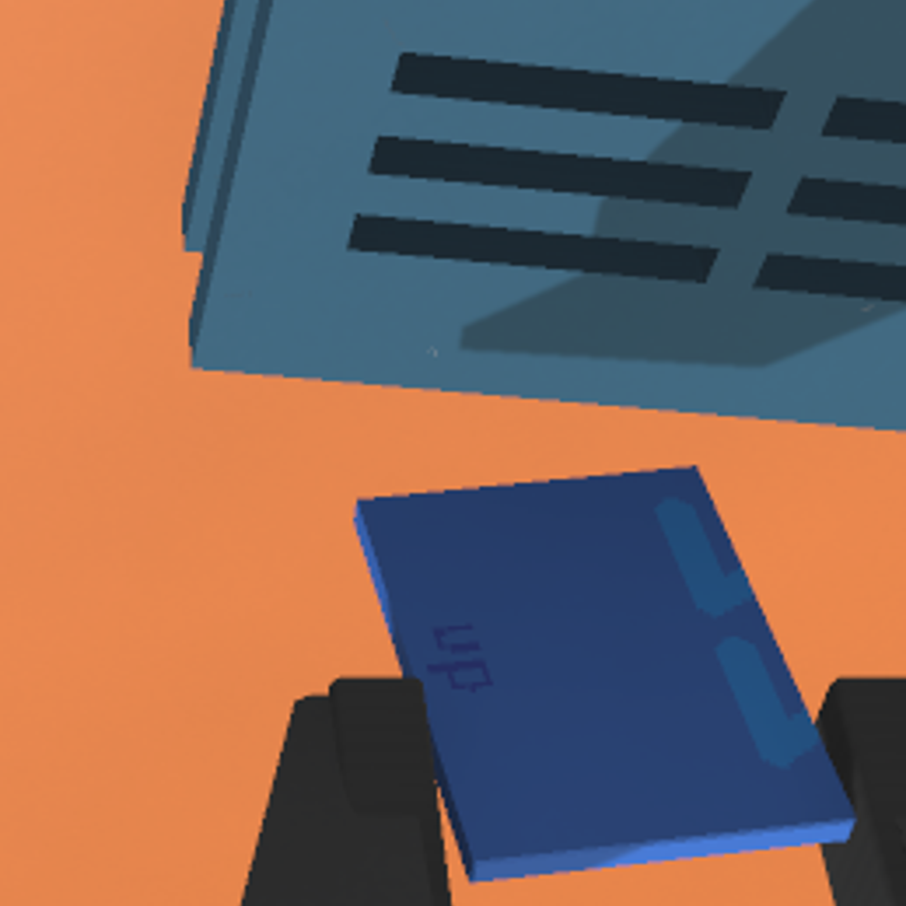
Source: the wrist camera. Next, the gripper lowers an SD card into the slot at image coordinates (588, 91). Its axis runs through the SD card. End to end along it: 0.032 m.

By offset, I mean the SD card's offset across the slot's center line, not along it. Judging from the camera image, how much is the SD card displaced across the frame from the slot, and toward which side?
9.0 mm toward the left
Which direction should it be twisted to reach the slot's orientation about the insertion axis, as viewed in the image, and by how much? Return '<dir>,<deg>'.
clockwise,7
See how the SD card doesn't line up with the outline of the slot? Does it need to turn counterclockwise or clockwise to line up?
clockwise
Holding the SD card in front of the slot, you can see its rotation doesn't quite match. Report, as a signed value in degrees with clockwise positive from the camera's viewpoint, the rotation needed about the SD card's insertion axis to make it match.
+7 degrees
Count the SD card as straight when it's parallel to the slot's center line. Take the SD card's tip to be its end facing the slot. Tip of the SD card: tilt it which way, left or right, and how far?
8° to the right
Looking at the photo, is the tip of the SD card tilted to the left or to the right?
To the left.
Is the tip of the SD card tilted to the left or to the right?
The tip is tilted to the left.
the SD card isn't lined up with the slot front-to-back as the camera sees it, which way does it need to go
forward, toward the camera
